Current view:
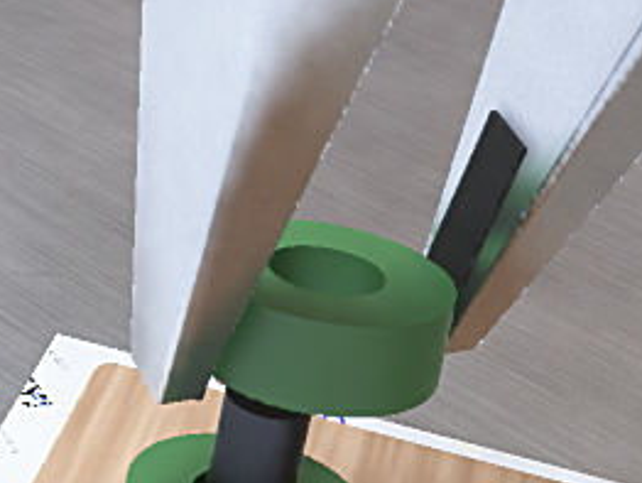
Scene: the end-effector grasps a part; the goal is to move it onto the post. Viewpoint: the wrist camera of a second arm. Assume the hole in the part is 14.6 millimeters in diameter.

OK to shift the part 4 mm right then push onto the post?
No. That move goes the wrong way. Swing the part's tail end 3° to the near side, pivoting on its leading end. Shift the part 4 mm left. Then slide it straight on.
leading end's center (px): (309, 358)
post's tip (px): (269, 396)
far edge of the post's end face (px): (274, 376)
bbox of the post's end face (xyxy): [225, 374, 313, 420]
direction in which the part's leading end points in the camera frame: [-0.10, 0.93, 0.36]
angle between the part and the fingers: 21°
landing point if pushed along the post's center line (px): (299, 405)
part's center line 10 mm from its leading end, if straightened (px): (325, 287)
